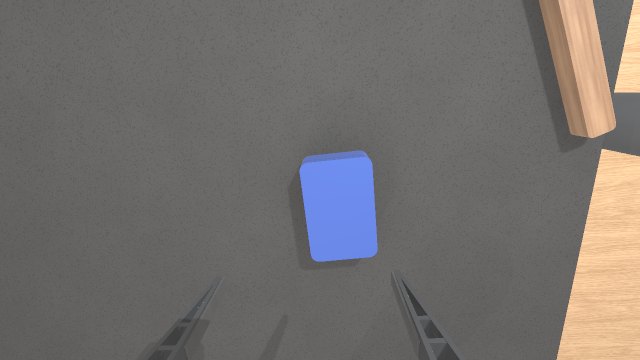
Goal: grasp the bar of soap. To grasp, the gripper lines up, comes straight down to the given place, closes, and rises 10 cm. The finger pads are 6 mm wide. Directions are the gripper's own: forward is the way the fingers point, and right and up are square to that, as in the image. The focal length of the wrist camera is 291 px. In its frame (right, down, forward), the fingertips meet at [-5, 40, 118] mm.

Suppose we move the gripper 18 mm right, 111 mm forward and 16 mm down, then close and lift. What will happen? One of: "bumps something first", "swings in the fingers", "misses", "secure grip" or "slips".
secure grip
